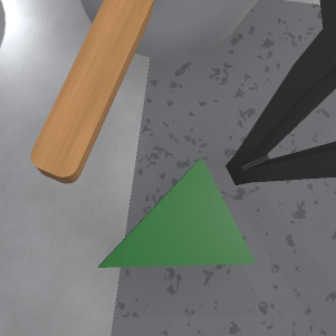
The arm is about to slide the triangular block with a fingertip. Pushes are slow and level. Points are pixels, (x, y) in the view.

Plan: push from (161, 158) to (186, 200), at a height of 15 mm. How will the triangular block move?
It slides, and turns clockwise by about 25° (seen from above).

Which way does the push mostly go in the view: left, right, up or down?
down
